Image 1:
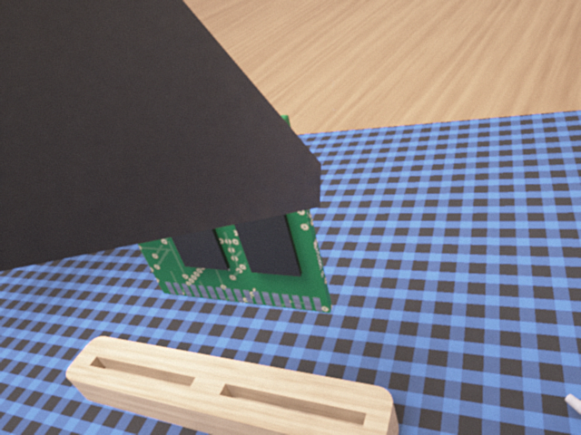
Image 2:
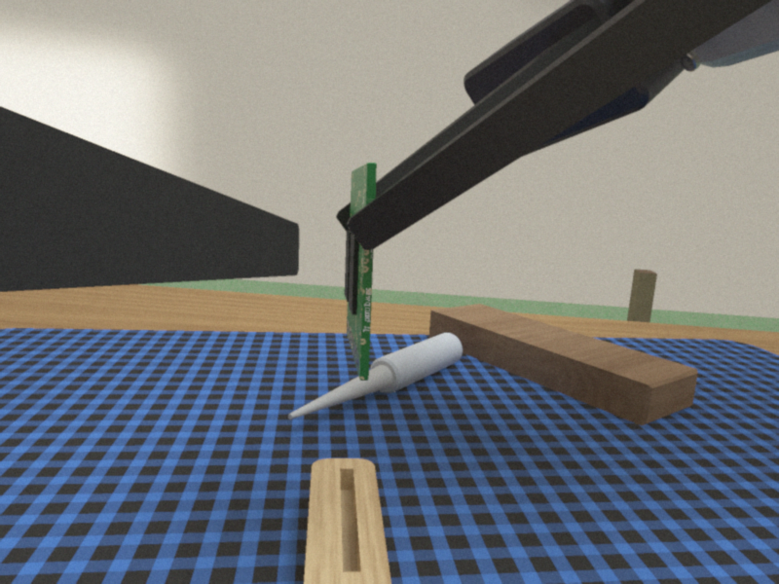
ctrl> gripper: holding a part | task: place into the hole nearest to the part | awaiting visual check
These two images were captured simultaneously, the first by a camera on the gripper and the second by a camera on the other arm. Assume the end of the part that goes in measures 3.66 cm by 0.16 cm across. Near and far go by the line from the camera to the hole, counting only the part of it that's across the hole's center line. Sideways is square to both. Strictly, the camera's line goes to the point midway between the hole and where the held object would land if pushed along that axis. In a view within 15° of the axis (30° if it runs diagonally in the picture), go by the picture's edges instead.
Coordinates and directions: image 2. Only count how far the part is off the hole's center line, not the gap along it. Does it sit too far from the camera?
Yes.
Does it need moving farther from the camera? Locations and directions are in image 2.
No.
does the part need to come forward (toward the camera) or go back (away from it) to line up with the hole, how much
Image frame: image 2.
forward, 1 mm
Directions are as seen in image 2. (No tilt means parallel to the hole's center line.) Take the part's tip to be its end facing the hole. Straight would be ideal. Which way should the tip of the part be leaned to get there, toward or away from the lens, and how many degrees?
Away from the lens, 3.0°
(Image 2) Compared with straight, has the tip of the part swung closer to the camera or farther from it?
closer
